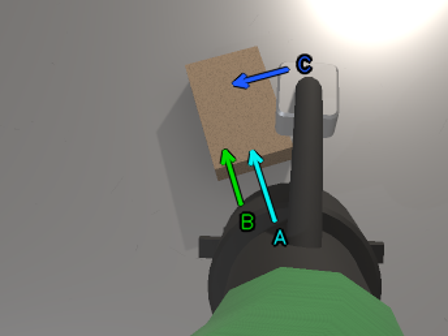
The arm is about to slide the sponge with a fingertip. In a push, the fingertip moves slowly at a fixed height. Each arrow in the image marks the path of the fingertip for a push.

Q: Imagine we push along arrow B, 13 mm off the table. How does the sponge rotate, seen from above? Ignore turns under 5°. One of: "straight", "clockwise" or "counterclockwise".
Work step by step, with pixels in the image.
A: The push goes from [240, 203] to [225, 151].
In the image, it goes mostly up.
The center of mass is at [238, 111].
The push's line passes left of the center of mass.
Pushing up, left of the center of mass, turns it clockwise.
Answer: clockwise
